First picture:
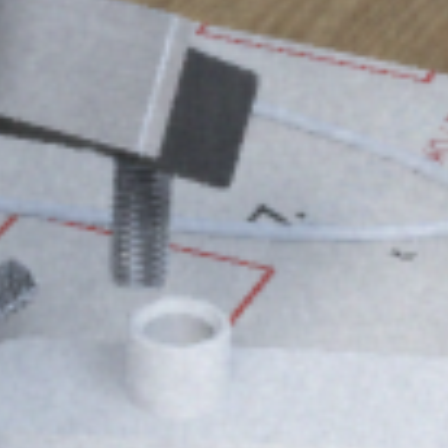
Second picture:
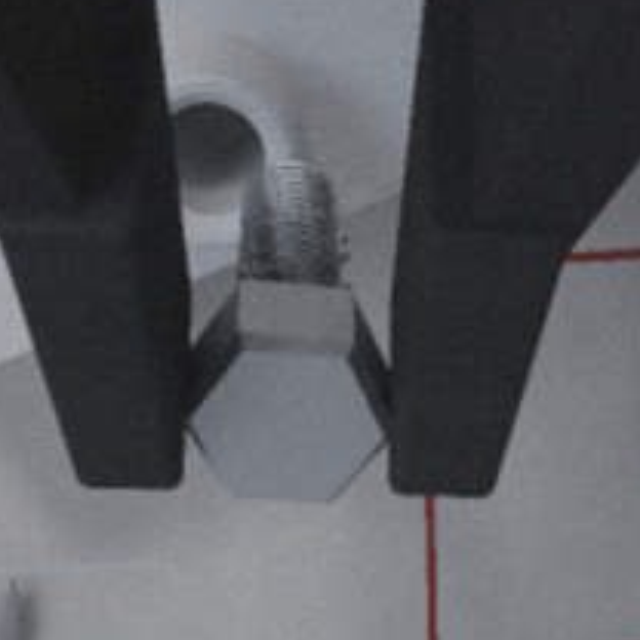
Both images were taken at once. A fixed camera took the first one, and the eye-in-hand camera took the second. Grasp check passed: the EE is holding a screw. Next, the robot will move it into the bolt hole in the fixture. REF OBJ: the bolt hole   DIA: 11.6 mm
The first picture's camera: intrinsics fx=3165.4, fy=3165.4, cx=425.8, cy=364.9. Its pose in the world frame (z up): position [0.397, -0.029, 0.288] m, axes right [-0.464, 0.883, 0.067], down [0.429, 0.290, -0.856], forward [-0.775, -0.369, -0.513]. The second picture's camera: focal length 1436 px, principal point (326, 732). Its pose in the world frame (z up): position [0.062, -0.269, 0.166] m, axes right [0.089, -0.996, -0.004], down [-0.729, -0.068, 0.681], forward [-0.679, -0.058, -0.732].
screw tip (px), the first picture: (139, 278)
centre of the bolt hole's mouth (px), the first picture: (178, 322)
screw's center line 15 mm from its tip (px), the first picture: (142, 197)
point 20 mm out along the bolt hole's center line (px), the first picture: (181, 217)
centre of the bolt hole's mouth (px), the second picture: (209, 166)
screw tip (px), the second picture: (290, 204)
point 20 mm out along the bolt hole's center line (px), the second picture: (195, 252)
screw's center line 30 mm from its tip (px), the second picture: (288, 368)
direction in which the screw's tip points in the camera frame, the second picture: [-0.01, -0.72, 0.70]
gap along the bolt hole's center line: 5.2 mm
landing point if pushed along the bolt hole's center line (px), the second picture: (291, 183)
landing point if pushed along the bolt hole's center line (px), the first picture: (138, 305)

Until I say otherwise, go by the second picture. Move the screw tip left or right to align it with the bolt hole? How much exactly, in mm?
left, 8.5 mm

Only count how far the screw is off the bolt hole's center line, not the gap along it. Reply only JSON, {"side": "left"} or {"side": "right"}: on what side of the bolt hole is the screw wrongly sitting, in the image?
{"side": "right"}

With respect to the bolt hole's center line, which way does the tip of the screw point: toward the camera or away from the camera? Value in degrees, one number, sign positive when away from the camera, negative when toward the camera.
-3

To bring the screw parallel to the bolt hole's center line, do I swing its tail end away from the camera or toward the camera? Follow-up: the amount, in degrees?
toward, 3°

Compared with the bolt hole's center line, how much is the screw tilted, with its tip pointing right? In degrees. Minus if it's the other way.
-1

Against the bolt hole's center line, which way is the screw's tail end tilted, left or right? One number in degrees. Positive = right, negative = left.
+1
